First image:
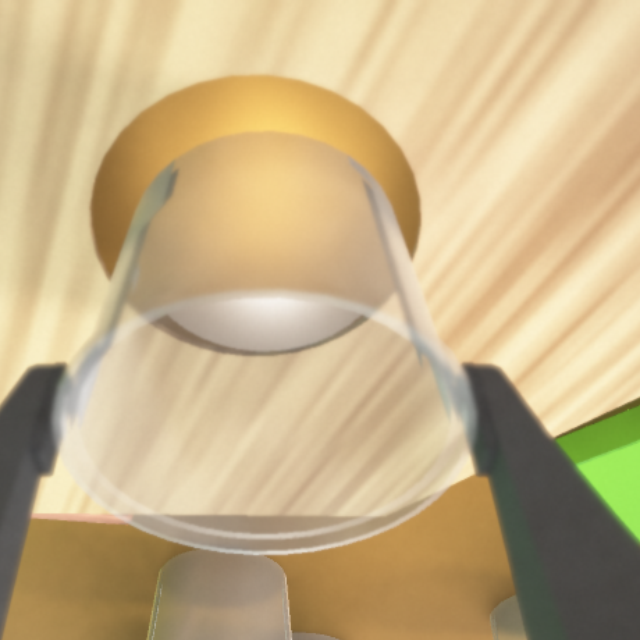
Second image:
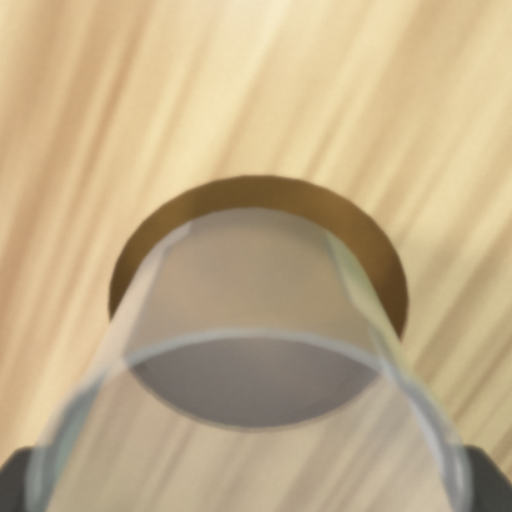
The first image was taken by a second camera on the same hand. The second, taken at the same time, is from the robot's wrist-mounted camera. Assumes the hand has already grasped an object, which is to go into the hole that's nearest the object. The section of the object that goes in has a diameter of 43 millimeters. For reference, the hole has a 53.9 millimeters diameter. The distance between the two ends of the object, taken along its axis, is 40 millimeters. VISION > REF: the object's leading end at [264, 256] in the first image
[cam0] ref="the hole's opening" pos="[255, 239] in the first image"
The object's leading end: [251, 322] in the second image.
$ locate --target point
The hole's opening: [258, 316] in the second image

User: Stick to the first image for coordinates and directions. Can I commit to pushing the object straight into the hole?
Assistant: Yes. It's lined up and straight, so push it straight in.
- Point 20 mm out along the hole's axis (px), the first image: [254, 320]
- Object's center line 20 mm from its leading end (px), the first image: [264, 341]
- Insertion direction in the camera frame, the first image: [0.00, -0.72, 0.69]
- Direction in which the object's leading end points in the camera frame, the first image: [0.00, -0.72, 0.69]
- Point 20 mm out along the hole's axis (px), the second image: [260, 390]
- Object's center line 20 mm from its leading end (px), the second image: [250, 399]
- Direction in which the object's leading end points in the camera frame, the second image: [-0.01, -0.39, 0.92]
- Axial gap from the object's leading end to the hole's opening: 3.3 mm
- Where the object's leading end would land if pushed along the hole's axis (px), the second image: [251, 311]
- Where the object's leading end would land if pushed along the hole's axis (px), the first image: [264, 244]
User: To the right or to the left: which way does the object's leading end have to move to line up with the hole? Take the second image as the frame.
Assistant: Right
